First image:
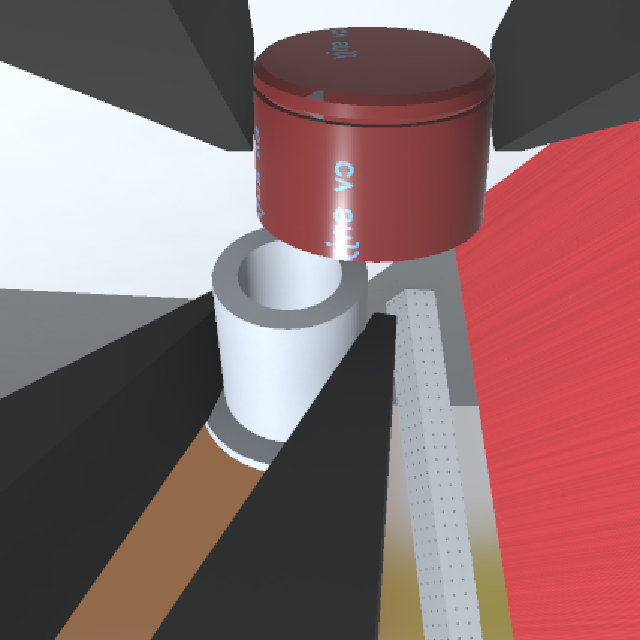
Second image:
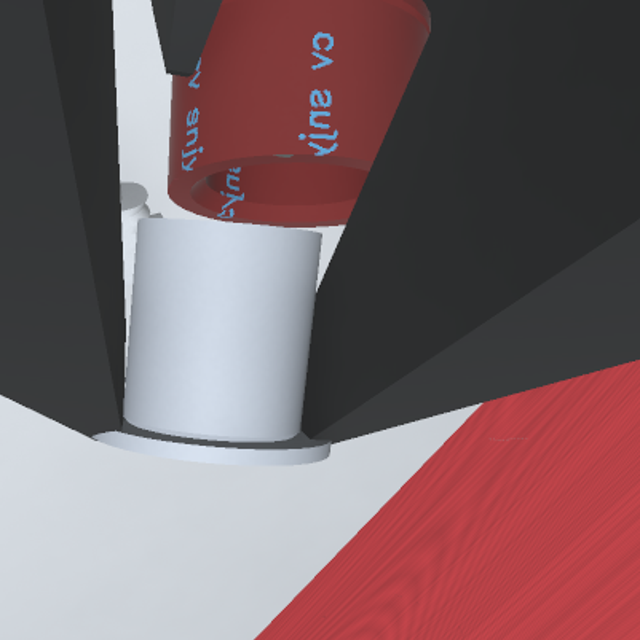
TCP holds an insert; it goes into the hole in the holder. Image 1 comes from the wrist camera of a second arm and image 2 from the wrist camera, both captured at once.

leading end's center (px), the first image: (289, 273)
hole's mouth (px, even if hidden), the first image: (369, 206)
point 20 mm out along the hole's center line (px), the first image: (365, 315)
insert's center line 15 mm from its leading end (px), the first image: (293, 342)
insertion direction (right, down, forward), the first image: [0.00, -0.90, -0.43]
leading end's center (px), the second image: (229, 227)
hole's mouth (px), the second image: (293, 195)
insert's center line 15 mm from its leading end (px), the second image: (218, 344)
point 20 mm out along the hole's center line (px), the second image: (287, 339)
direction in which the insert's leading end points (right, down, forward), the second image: [0.08, -0.98, -0.20]
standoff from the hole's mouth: 7.5 mm
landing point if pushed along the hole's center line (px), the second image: (232, 168)
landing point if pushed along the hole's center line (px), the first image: (289, 229)

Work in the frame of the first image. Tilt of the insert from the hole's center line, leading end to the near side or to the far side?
near side

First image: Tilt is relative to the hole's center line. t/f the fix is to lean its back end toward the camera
true

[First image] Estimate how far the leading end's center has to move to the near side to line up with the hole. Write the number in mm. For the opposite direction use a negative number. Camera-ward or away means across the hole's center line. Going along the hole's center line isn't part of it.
-7.9

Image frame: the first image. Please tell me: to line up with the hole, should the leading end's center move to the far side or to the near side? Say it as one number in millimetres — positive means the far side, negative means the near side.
7.9

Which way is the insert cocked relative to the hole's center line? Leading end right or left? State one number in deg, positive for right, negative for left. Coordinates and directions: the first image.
-1

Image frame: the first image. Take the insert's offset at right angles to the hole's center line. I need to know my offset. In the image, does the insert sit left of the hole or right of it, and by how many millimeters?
Left of it, 12.0 mm
